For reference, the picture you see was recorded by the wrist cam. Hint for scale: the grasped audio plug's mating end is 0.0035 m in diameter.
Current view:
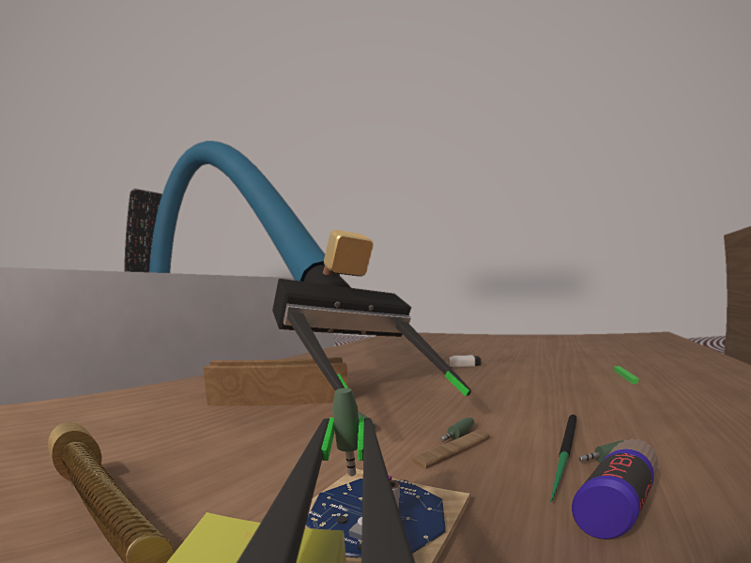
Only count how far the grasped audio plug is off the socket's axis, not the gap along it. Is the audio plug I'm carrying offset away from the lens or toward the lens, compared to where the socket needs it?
It's offset away from the lens.

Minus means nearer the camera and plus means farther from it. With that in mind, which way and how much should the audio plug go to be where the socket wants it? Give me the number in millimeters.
-3 mm

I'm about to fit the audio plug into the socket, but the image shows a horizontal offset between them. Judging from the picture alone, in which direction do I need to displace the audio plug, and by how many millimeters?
Right, 16 mm.

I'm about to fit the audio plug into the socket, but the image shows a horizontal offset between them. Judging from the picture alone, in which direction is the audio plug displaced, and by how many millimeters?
Left, 16 mm.

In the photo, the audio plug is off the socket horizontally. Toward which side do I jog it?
The right side

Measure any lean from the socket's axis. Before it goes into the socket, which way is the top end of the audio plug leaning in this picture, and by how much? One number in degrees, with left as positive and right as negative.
3°
